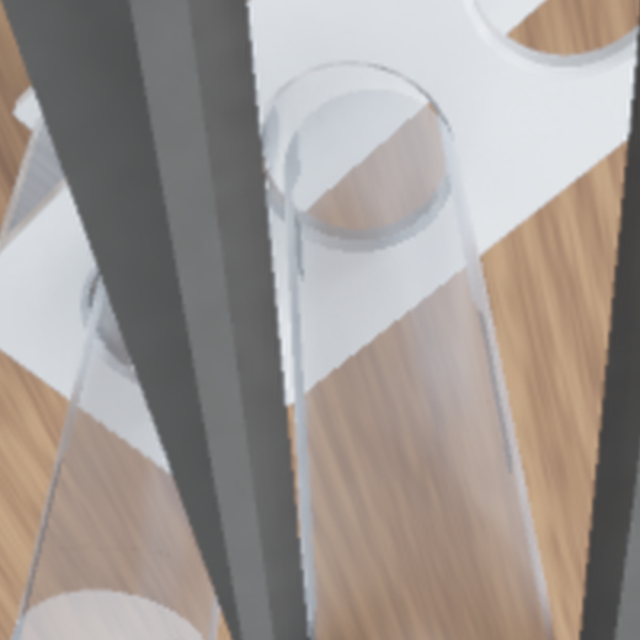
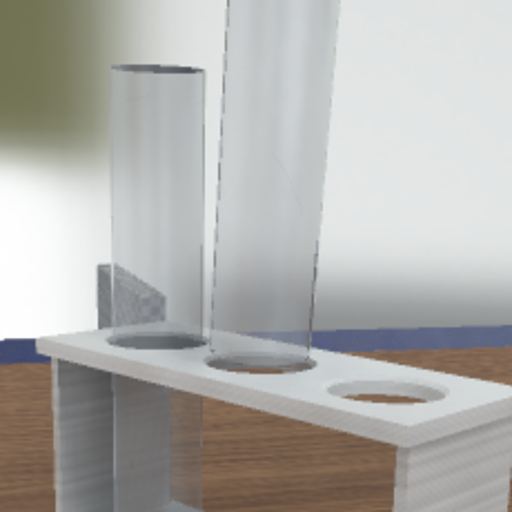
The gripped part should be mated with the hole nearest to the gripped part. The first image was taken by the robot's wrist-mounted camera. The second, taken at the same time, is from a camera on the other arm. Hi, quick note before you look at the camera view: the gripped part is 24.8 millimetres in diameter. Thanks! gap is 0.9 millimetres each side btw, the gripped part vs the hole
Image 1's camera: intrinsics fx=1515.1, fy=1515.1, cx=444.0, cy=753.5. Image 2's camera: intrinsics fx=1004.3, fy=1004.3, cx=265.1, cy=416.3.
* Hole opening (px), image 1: [354, 161]
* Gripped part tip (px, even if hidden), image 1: [371, 172]
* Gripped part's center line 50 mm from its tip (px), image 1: [398, 386]
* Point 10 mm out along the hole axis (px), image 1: [351, 200]
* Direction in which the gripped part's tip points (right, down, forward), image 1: [-0.09, -0.75, 0.65]
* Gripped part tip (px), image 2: [259, 354]
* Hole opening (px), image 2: [259, 361]
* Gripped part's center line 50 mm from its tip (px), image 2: [273, 145]
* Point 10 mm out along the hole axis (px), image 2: [260, 322]
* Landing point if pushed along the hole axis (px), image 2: [259, 363]
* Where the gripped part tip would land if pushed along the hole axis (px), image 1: [372, 163]

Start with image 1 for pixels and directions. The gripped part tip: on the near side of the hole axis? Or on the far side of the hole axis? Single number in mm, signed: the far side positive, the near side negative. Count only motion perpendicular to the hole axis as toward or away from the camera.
0.1

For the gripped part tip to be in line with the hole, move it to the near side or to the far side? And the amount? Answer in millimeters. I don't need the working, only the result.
Near side, 0.1 mm

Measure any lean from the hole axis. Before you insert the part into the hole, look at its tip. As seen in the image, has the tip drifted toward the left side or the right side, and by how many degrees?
The left side, 5 degrees

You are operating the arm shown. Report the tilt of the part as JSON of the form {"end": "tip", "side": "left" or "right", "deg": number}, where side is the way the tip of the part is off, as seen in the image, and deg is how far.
{"end": "tip", "side": "left", "deg": 5}

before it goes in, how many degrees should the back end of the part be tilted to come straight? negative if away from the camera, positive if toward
-3°

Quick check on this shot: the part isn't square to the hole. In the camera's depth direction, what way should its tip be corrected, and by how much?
Toward the camera, 3°

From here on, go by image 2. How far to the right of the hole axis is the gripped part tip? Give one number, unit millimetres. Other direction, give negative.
-0.2
